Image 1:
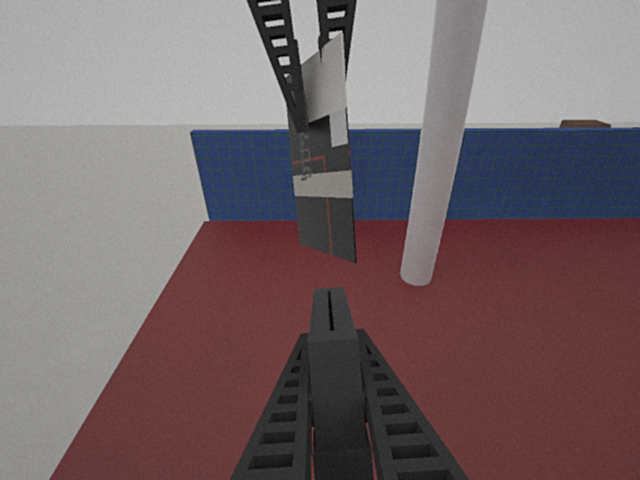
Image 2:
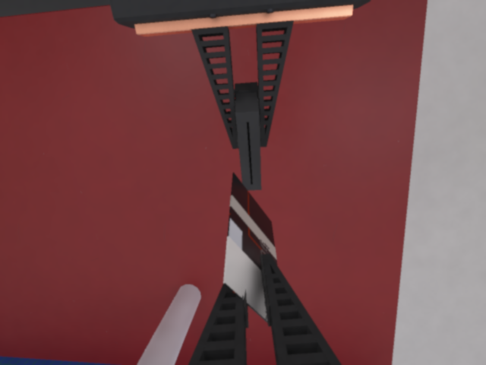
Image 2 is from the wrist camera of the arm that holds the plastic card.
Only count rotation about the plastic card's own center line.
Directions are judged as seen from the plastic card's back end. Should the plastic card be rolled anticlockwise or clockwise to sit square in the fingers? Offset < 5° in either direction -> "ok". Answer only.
Clockwise
